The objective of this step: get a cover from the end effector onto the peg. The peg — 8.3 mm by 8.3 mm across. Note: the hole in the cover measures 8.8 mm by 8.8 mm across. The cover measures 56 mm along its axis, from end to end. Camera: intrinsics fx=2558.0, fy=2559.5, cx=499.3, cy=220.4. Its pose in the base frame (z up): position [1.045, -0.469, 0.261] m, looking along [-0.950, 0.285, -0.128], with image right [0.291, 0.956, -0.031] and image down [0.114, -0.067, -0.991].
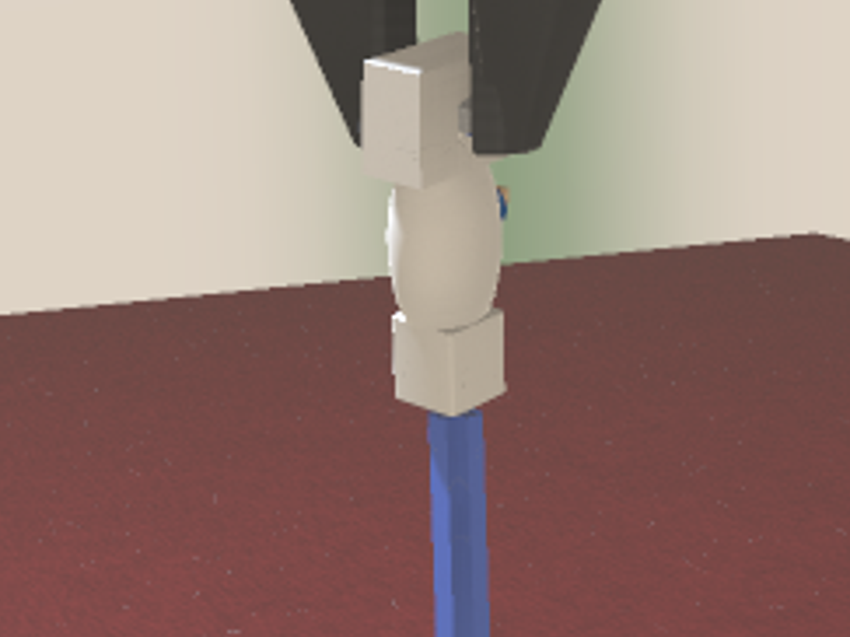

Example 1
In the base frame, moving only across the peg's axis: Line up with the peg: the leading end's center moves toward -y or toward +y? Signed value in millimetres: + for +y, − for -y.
0.9

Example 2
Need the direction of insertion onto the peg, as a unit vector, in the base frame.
[0.00, 0.00, -1.00]

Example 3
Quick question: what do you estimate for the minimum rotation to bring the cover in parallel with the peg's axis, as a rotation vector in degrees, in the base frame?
[-3, -12, 0]

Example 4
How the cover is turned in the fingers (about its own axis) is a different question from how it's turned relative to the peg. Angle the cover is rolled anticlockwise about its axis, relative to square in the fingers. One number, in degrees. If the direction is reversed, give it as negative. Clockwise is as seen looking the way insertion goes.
-0.9

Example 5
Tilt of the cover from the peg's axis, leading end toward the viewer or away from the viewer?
away

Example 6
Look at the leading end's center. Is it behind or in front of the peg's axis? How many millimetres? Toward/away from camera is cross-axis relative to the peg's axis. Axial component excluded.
Can't tell exactly from this view: probably between 3.0 mm in front and 9.0 mm behind. I'd look again from closer, or from another side.

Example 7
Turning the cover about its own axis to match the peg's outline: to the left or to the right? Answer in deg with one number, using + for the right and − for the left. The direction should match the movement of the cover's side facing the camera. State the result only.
-0.3

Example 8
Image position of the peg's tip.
[455, 412]

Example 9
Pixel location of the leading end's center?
[450, 395]

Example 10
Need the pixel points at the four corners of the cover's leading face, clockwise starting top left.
[392, 398], [447, 372], [507, 392], [453, 418]

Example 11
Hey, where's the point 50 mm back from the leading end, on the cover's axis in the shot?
[440, 91]

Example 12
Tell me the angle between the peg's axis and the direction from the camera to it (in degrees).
78.4°

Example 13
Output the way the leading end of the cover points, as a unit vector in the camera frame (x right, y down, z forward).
[0.02, 0.94, 0.34]

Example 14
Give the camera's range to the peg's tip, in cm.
40.6 cm

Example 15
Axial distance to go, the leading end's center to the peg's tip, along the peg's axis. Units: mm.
2.9 mm

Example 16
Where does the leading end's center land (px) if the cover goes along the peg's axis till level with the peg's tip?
[450, 413]

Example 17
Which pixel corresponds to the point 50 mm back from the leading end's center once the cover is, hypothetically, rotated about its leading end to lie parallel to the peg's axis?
[439, 79]
